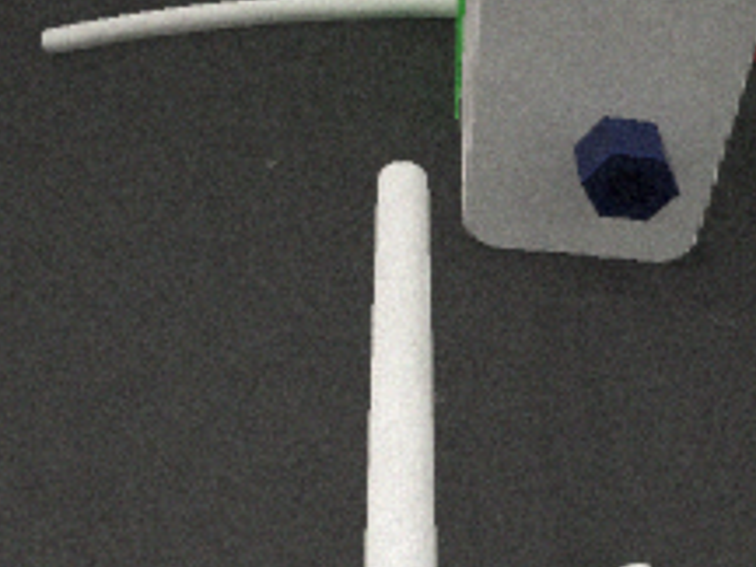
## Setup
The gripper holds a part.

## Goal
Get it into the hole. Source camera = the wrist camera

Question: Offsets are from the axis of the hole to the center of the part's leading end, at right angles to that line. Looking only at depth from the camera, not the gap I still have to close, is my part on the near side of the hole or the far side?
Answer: It's on the near side.
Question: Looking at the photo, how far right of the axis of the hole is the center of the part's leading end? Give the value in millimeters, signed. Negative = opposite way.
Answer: -30
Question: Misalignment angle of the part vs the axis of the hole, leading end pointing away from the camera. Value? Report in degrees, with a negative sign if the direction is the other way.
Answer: 0
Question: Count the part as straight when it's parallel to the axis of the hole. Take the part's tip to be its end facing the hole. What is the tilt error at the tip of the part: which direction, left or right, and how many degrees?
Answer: Left, 2°
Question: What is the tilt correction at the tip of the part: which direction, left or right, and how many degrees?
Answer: Right, 2°
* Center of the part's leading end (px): (402, 180)
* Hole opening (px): (630, 188)
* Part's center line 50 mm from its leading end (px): (401, 469)
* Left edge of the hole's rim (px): (606, 188)
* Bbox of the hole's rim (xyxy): [606, 169, 655, 206]
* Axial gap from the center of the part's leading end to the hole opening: 3 mm
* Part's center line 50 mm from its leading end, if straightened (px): (386, 473)
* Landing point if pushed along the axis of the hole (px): (403, 167)
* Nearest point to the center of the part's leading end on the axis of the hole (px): (633, 202)
